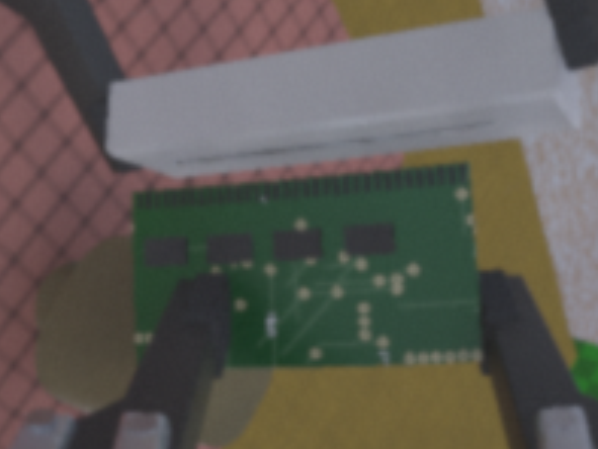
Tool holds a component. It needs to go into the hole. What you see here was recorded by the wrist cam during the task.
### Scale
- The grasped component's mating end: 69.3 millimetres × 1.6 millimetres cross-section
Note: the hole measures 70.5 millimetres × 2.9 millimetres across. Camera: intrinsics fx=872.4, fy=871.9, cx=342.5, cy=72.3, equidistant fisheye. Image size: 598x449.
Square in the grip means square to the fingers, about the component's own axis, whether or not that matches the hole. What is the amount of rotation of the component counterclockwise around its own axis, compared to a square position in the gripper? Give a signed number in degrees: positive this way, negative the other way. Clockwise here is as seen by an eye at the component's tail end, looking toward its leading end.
16
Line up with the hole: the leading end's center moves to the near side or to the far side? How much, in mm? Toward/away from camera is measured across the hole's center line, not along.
Unclear from this view: somewhere between 3.0 mm to the near side and 8.0 mm to the far side. I'd look again from closer, or from another side.
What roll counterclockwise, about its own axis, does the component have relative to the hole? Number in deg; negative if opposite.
-7
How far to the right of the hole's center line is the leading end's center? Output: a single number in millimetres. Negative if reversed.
-5.6
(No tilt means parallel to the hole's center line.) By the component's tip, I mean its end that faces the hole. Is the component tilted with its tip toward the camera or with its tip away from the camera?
It's tilted 4° with its tip toward the camera.
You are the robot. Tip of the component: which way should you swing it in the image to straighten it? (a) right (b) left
a
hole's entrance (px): (318, 146)
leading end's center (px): (290, 178)
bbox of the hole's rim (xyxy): [169, 122, 492, 165]
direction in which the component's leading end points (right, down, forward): [-0.05, -0.97, 0.25]
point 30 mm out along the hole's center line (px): (319, 297)
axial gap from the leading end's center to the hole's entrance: 7.3 mm
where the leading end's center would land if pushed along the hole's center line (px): (290, 142)
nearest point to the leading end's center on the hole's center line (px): (318, 182)
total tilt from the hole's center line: 5 deg
